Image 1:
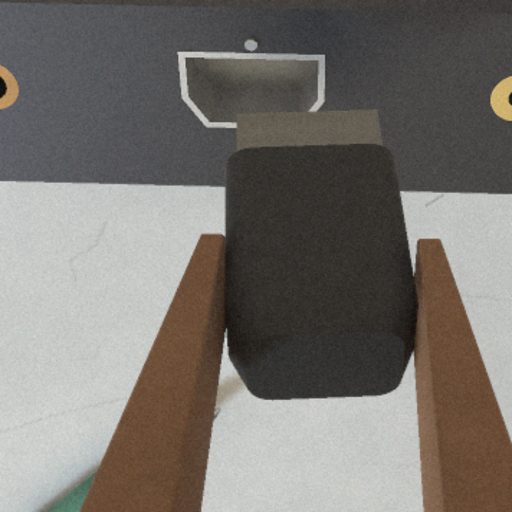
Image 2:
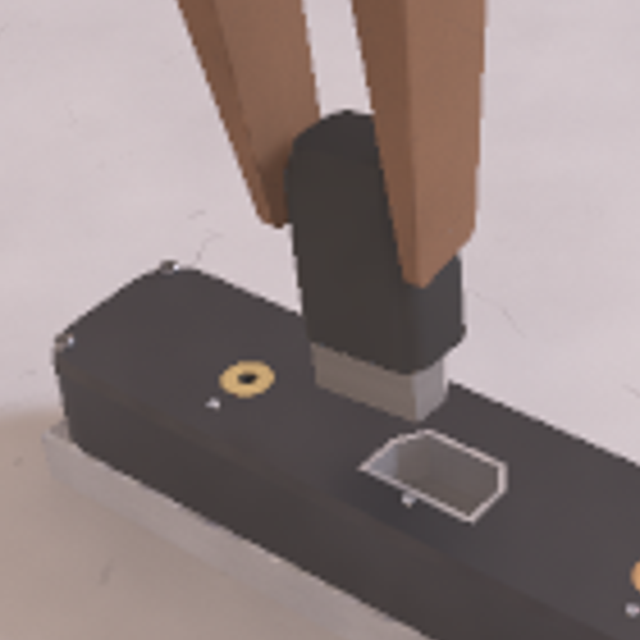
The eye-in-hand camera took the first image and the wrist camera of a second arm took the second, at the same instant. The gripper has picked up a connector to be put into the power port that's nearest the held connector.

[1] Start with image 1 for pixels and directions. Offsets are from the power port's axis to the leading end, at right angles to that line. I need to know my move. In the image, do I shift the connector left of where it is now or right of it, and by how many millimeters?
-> Left of it, 9.4 mm
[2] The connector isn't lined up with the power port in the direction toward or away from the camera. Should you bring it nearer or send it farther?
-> Farther
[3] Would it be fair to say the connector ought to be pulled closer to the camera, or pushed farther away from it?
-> pushed
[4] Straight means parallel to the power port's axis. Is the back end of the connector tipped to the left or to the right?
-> right
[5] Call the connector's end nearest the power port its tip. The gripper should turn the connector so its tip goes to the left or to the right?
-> So the tip goes to the right.
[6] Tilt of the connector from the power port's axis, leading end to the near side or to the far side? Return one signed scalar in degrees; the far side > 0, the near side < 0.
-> -1
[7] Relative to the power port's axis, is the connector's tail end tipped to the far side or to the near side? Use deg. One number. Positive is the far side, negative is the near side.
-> +1
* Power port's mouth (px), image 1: (252, 91)
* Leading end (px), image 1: (306, 143)
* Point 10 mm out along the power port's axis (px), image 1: (248, 128)
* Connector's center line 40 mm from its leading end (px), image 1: (322, 339)
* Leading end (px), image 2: (390, 385)
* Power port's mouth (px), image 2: (441, 470)
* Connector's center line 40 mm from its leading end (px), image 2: (366, 166)
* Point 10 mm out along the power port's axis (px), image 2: (440, 425)
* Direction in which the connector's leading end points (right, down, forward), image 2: [0.12, 0.74, 0.66]
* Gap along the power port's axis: 14.8 mm
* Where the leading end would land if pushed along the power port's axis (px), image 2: (393, 453)
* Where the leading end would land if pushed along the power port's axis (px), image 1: (310, 87)
